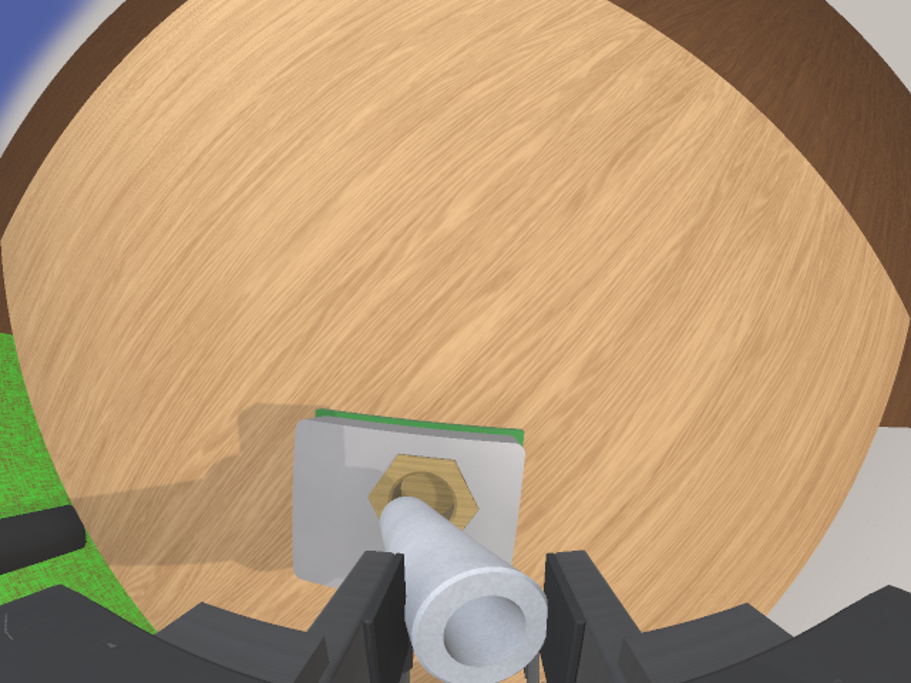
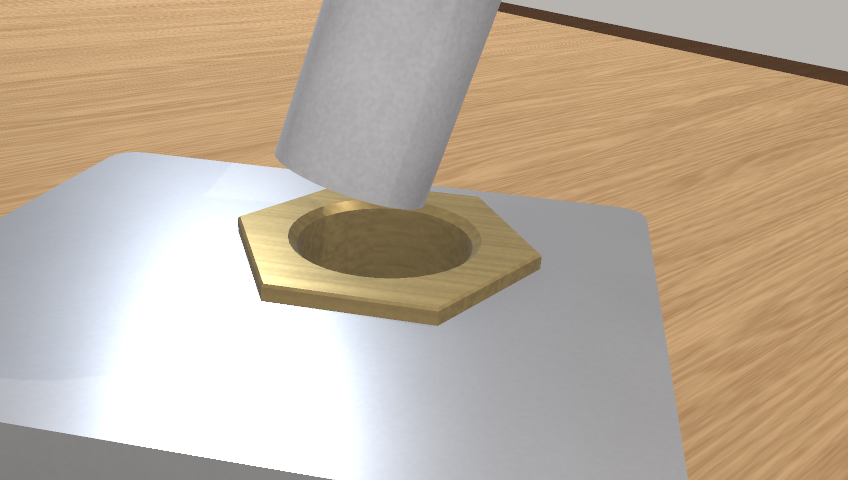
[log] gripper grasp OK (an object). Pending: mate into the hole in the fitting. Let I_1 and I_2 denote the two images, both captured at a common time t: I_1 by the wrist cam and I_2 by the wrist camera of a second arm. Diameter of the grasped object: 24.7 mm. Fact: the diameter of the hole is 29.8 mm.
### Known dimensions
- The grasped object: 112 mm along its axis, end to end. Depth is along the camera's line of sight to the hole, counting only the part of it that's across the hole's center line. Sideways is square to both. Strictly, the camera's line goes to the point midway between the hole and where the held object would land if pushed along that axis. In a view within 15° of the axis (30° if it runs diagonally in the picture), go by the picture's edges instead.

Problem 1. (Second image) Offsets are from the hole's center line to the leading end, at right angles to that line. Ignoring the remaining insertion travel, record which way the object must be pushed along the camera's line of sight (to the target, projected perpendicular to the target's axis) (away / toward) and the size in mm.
Away, 4.7 mm
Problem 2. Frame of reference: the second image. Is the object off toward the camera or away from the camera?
toward the camera
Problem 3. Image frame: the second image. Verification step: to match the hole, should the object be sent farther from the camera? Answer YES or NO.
YES
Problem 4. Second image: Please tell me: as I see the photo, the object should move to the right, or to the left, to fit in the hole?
To the right
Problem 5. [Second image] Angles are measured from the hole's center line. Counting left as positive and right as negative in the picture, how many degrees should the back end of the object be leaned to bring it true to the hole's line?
18°
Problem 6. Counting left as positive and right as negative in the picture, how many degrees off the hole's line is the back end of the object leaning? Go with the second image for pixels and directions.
-18°
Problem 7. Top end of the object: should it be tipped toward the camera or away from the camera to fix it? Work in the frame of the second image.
toward
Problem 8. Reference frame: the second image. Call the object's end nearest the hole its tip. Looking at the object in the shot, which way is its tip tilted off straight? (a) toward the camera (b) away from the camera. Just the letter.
a
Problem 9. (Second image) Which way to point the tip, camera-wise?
Away from the camera.
